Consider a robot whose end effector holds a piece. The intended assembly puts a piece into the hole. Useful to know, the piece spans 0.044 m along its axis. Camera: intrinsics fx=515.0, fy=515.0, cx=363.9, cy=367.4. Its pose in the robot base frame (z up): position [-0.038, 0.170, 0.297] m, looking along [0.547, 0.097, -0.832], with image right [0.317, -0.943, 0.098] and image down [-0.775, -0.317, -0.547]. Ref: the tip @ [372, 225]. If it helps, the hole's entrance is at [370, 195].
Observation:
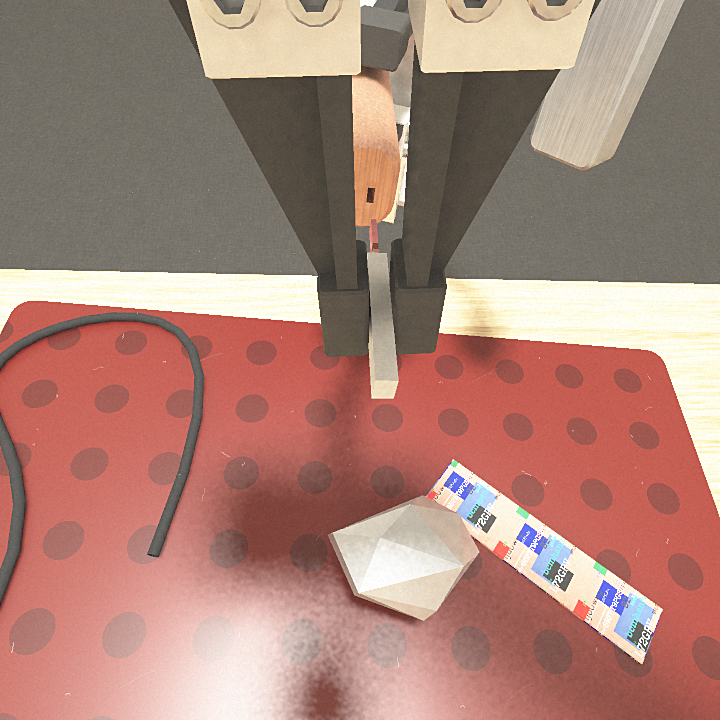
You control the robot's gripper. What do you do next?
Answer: It's lined up and straight, so guide it straight in.
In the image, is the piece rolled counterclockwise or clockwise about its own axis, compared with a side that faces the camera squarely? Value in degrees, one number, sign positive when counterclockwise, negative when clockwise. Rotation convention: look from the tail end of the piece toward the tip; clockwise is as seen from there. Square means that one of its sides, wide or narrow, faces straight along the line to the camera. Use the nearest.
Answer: -10
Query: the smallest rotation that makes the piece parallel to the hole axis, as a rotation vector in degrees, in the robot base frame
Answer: [0, 0, 0]
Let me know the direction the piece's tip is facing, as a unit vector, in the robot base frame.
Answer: [0.93, 0.35, -0.02]
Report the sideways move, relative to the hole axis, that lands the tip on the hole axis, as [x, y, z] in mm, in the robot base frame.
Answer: [0.0, 0.0, 0.1]
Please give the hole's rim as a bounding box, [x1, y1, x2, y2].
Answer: [366, 187, 375, 203]
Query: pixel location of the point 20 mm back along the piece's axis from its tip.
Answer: [377, 290]
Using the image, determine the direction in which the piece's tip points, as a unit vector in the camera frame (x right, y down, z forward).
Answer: [-0.04, -0.83, 0.56]
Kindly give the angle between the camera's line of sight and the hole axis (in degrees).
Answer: 37
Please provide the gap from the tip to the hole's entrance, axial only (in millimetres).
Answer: 10.5
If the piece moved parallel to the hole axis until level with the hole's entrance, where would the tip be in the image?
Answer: [370, 195]
